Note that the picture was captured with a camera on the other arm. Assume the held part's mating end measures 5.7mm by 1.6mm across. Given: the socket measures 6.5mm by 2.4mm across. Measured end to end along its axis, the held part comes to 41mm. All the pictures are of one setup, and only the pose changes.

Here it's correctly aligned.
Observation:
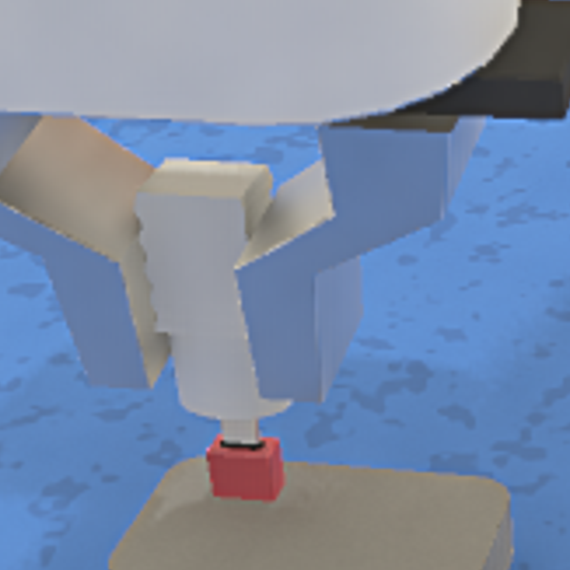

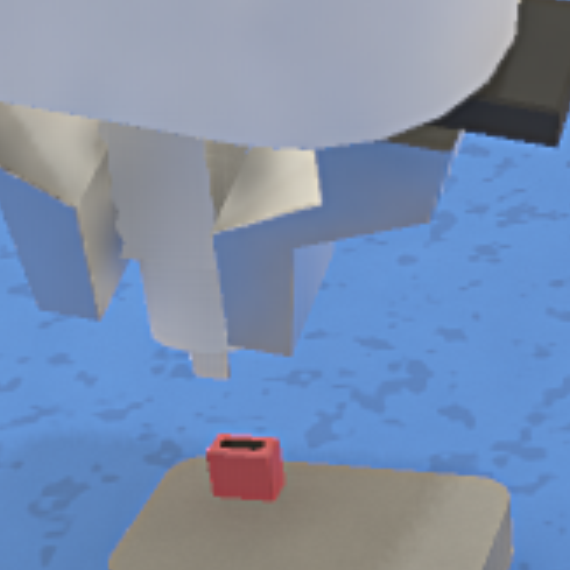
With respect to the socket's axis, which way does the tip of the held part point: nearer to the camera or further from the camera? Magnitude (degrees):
0°

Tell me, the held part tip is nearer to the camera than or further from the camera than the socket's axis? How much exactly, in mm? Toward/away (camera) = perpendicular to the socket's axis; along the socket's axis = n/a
2.6 mm further

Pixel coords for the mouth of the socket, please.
x=242, y=444

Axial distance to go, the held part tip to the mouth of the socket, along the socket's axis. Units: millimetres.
10.4 mm

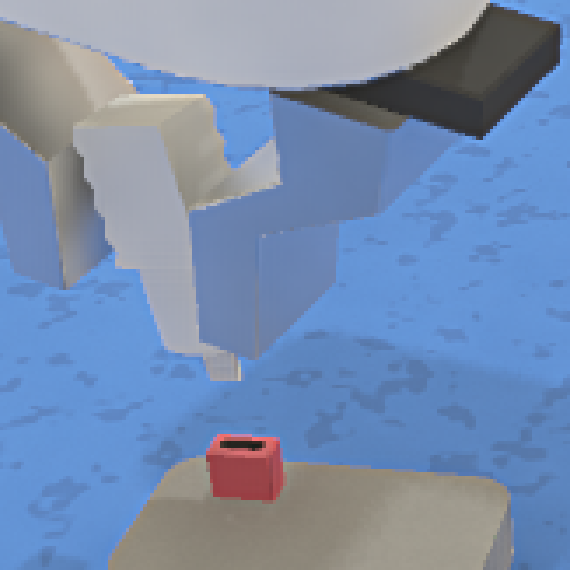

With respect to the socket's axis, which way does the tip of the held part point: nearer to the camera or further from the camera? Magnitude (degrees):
4° nearer

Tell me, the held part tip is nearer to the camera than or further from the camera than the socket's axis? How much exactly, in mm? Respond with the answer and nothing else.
4.5 mm further

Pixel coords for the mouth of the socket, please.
x=242, y=444

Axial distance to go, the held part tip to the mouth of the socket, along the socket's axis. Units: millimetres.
8.5 mm

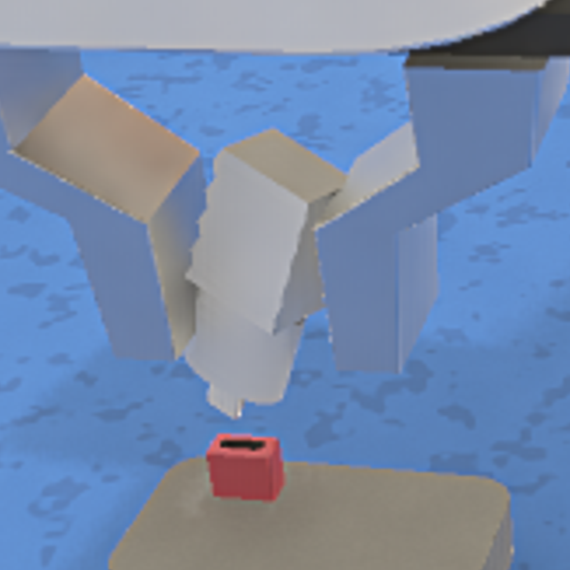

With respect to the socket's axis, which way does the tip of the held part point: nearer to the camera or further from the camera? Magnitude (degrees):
9° further

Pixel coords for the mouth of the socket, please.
x=242, y=444

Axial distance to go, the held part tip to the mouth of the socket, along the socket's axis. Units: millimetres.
6.2 mm

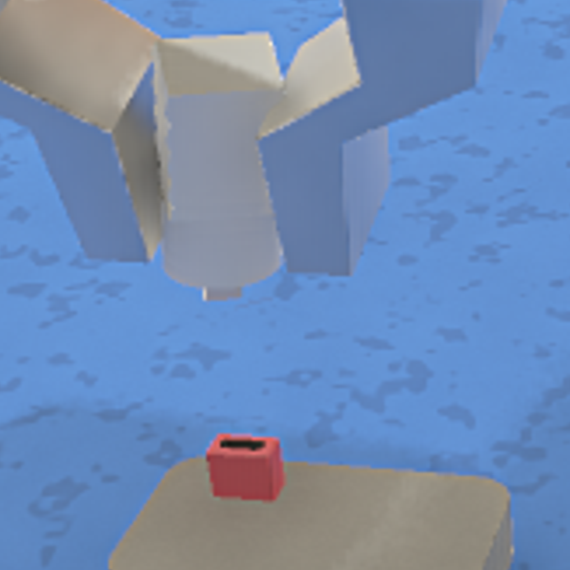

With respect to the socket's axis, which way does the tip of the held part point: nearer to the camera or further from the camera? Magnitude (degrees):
19° further

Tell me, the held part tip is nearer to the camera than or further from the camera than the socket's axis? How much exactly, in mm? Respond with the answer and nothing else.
5.3 mm further

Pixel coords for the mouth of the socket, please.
x=242, y=444

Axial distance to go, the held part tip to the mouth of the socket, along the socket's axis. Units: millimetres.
21.2 mm
